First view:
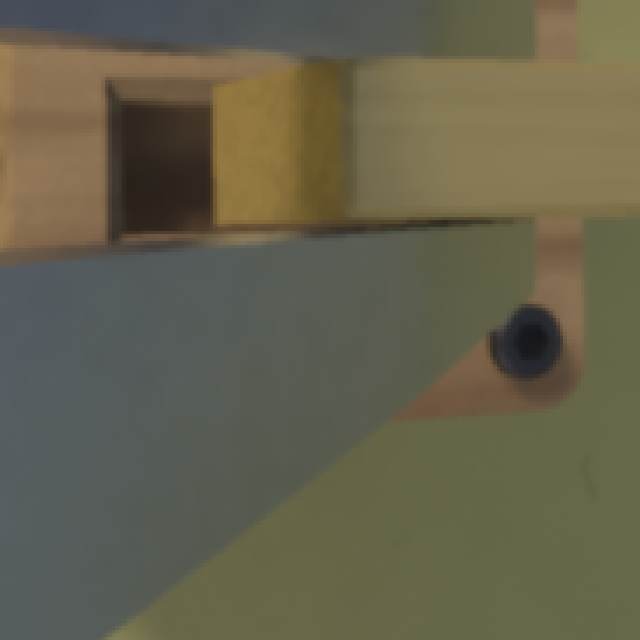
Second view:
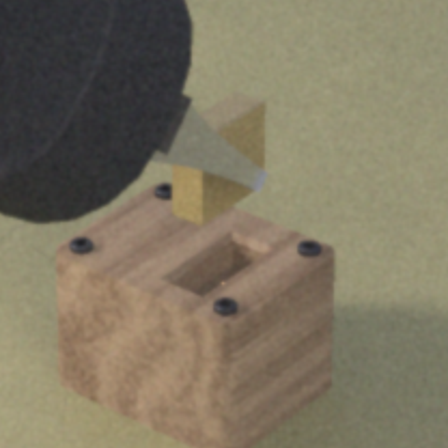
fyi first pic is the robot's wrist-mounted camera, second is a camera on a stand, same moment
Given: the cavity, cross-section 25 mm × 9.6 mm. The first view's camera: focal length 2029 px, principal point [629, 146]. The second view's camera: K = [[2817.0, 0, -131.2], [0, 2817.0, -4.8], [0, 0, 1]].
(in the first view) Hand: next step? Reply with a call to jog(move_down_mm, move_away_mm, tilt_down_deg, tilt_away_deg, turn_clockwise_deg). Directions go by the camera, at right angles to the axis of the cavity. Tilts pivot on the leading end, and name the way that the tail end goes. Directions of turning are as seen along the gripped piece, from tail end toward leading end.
jog(0.0, -0.2, 0, 0, 0)
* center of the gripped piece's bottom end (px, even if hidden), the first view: [388, 155]
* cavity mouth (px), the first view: [297, 166]
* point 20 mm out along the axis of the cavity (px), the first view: [403, 154]
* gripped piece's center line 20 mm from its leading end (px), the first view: [520, 140]
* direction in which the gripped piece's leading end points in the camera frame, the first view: [-0.49, 0.05, 0.87]
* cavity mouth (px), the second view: [217, 263]
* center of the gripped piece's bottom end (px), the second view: [218, 201]
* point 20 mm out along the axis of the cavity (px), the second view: [218, 190]
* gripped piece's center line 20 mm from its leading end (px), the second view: [219, 126]
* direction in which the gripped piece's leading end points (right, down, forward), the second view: [0.05, 0.90, 0.44]
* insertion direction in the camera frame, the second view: [0.05, 0.90, 0.44]
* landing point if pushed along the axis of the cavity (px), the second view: [217, 263]
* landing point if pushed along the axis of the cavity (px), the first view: [300, 165]
